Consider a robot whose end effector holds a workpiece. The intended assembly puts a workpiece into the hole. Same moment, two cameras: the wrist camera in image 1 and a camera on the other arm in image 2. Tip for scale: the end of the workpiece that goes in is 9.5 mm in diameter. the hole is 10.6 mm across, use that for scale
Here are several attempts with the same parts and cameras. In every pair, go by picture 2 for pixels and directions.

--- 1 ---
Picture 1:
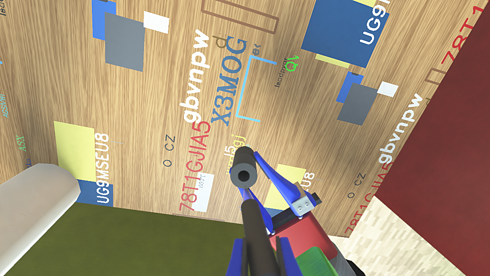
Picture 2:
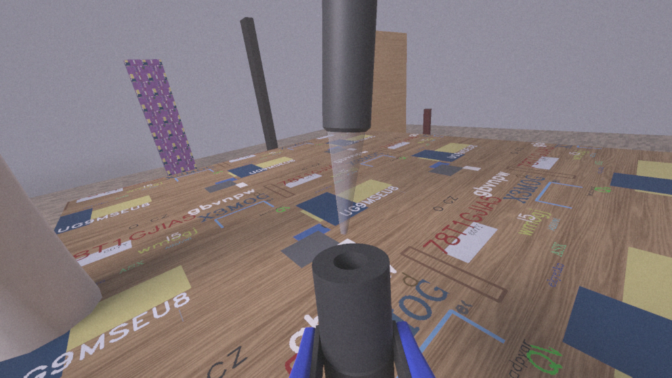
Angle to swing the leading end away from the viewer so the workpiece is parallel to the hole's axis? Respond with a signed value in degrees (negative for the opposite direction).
-4
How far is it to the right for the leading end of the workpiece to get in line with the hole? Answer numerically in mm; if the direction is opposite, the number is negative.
1
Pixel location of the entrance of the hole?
(350, 260)
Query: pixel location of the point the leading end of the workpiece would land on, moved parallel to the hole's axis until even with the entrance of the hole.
(346, 267)

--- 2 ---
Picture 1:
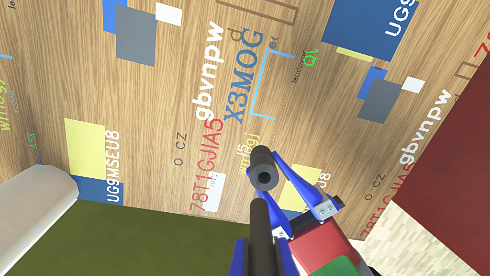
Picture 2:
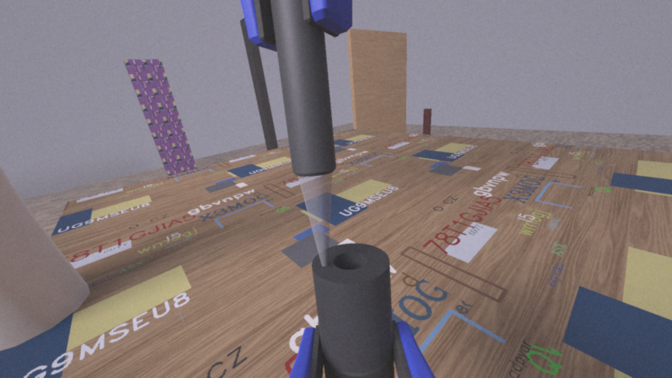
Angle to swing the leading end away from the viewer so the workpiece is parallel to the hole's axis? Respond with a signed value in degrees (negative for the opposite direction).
0
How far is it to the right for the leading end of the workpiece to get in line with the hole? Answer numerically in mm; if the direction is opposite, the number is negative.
8
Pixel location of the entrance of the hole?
(350, 260)
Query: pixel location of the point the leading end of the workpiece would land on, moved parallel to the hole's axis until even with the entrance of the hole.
(324, 265)

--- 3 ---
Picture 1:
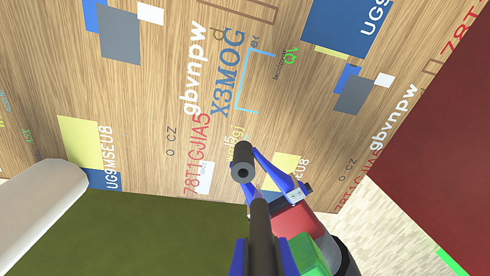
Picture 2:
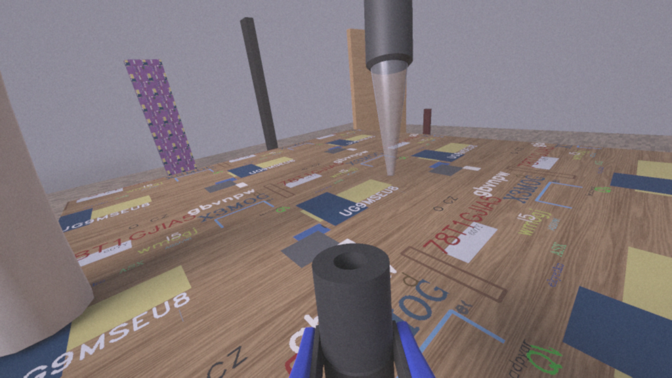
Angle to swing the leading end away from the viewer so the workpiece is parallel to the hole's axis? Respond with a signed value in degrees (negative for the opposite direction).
7
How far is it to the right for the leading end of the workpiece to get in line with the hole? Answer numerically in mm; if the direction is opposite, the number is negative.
-13
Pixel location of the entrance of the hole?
(350, 260)
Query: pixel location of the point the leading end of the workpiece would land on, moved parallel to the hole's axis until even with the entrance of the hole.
(394, 261)

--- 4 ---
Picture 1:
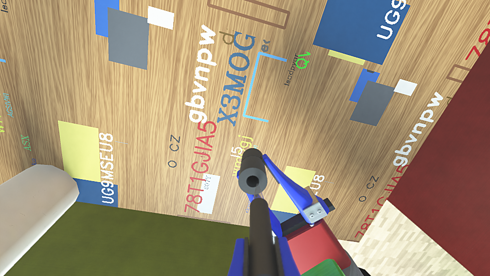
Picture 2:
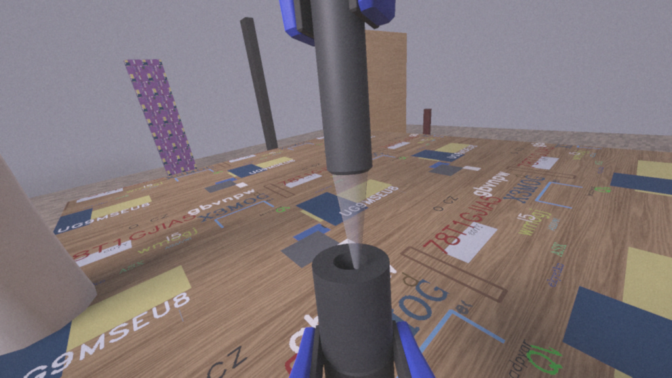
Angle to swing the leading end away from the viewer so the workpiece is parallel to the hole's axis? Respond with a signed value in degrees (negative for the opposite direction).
0
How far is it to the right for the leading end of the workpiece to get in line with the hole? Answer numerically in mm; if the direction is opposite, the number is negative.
-2
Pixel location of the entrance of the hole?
(350, 260)
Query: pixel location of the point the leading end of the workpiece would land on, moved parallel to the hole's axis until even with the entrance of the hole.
(357, 267)

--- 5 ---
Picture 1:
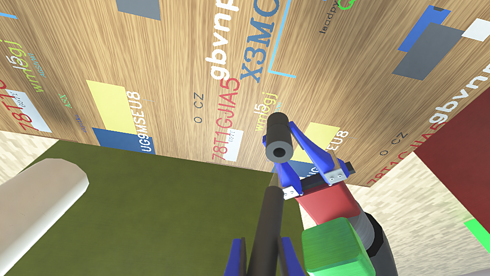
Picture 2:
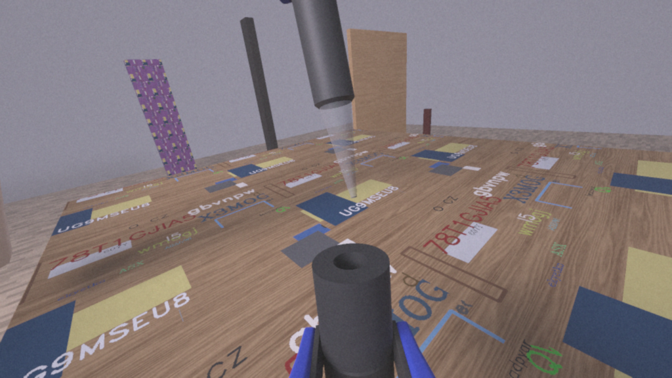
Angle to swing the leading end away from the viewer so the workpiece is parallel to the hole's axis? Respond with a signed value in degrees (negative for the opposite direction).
4
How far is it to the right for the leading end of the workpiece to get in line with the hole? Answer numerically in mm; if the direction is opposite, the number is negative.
-3
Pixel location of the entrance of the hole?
(350, 260)
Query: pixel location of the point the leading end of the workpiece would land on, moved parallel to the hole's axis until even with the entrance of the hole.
(358, 251)
